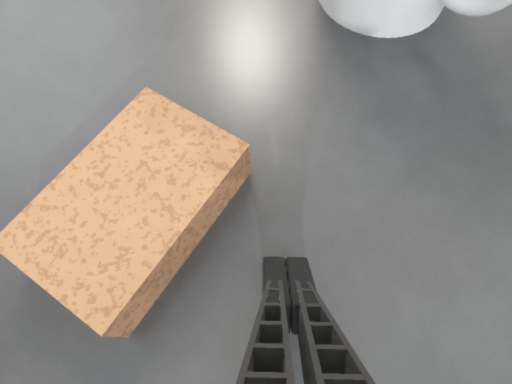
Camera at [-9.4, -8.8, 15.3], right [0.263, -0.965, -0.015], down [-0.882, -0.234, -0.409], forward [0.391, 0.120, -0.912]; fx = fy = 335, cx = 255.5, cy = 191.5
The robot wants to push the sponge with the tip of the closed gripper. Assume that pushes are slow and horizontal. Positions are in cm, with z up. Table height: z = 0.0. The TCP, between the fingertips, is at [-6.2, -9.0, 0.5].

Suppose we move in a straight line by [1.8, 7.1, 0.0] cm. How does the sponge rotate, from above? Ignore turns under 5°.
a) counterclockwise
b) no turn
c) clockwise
a

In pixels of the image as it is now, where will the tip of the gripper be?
[150, 195]

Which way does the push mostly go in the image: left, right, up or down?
left

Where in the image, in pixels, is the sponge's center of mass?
[137, 203]

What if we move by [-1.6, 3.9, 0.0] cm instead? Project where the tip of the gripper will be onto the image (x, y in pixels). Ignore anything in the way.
[188, 280]
